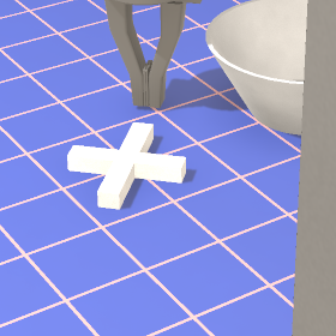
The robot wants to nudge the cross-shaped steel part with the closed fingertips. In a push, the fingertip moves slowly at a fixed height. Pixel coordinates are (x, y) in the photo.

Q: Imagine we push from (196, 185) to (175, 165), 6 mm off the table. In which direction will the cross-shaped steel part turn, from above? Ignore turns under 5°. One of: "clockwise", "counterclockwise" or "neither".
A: counterclockwise
